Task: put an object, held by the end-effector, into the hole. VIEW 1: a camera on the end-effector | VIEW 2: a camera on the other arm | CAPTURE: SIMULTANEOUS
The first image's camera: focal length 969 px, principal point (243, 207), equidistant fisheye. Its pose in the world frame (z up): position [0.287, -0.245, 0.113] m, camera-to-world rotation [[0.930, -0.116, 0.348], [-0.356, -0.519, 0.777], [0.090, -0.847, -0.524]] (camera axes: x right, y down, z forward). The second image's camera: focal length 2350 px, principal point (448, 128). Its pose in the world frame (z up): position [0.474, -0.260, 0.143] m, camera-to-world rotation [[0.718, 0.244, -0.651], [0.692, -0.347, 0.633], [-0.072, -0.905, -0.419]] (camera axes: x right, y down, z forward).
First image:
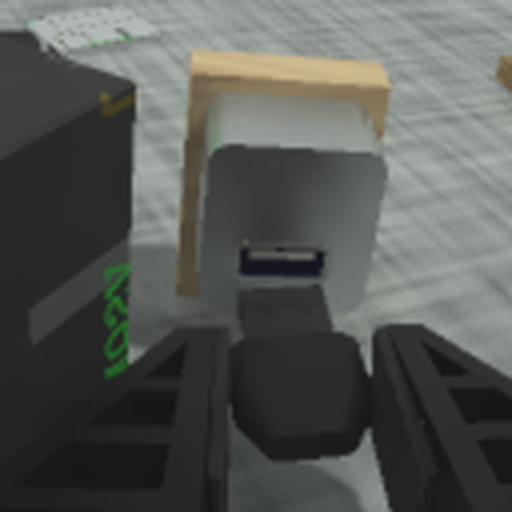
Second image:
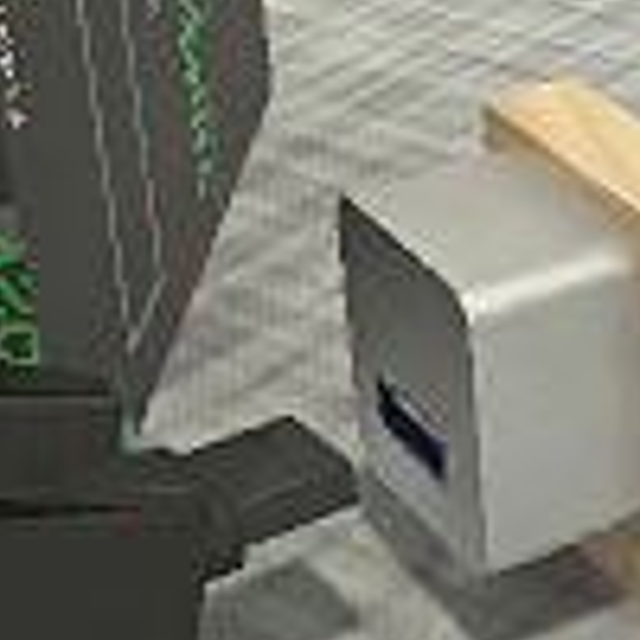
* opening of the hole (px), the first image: (281, 262)
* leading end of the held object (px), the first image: (279, 298)
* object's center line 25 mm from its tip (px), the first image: (307, 421)
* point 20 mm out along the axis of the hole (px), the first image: (293, 349)
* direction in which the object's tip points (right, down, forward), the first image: [-0.11, -0.53, 0.84]
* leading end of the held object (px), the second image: (324, 457)
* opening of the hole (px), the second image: (411, 429)
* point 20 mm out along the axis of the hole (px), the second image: (205, 500)
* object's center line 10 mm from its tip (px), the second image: (223, 496)
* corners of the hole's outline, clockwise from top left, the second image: (377, 374), (442, 436), (446, 486), (382, 422)
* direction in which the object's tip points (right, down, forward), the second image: [0.85, -0.27, 0.45]
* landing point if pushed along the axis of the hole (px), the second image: (407, 429)
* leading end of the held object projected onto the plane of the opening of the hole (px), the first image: (275, 265)

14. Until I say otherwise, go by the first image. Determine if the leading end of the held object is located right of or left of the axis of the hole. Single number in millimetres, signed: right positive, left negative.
-1

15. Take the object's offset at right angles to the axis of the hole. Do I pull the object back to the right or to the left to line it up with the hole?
right

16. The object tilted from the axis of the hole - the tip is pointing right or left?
left

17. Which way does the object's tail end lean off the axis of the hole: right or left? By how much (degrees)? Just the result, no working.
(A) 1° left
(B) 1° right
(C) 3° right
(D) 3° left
C

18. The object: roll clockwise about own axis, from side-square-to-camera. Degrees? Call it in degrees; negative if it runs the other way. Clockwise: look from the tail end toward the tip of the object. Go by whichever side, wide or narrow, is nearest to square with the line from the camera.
11
